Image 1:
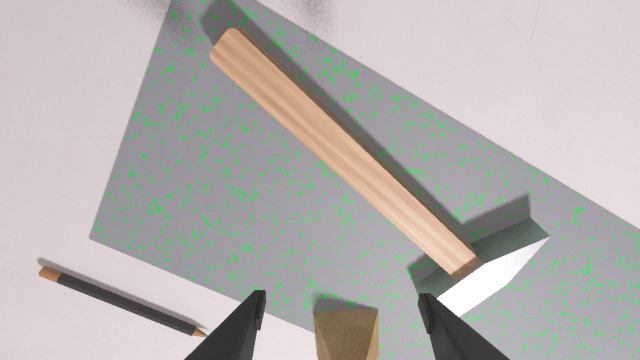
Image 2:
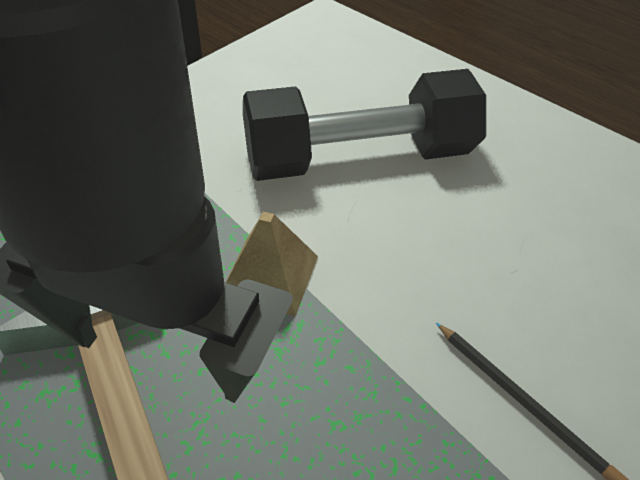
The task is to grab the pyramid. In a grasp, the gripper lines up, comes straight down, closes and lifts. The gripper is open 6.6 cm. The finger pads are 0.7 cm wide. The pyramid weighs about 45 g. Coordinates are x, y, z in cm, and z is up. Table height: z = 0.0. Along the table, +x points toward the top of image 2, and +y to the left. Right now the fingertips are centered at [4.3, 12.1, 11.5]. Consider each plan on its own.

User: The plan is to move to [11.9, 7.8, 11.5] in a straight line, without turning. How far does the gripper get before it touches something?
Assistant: All the way

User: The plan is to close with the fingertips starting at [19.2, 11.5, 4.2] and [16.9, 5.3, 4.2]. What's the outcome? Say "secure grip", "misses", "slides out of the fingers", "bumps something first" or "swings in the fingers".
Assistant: secure grip

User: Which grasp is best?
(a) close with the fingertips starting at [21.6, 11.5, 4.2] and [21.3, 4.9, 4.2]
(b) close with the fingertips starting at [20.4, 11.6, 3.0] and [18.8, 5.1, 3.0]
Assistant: (b)
